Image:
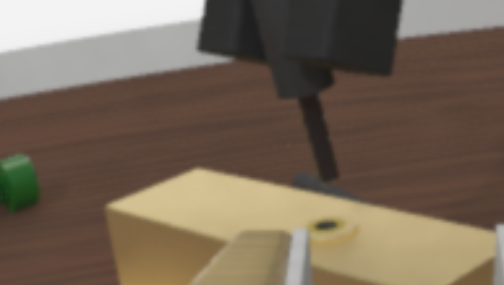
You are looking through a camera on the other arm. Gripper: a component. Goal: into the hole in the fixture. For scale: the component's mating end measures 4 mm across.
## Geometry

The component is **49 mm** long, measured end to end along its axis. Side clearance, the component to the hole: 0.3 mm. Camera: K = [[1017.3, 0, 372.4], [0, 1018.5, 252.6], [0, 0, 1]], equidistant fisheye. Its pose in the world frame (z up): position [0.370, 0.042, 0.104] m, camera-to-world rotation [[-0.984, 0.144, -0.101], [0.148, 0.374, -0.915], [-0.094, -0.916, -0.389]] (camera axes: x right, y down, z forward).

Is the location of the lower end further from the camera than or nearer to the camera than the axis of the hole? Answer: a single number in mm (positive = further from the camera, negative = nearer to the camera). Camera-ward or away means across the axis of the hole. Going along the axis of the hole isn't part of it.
1.7
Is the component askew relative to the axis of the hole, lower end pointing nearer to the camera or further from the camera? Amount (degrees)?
Further, 0.4 deg
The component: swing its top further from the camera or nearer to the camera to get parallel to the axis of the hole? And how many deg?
Further, 0.4 deg
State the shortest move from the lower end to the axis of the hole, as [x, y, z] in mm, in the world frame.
[1.8, 1.6, 0.0]
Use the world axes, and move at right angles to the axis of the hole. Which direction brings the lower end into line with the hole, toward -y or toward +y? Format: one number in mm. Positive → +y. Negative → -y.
1.6
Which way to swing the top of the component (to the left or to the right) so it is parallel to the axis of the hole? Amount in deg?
Right, 7.5 deg
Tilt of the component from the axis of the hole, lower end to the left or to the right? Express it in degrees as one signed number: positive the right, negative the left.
7.5
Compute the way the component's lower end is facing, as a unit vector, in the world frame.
[-0.13, 0.00, -0.99]
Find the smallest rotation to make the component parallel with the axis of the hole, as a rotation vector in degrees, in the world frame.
[0, -7, 0]
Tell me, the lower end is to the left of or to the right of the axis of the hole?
Right
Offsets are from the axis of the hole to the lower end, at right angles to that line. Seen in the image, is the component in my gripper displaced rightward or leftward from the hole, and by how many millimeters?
Rightward, 1.7 mm
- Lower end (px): (329, 181)
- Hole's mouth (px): (325, 225)
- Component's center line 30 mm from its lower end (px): (289, 25)
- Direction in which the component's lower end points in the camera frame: [0.22, 0.89, 0.40]
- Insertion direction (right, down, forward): [0.09, 0.92, 0.39]
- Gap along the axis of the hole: 8.0 mm
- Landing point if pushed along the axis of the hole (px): (334, 221)
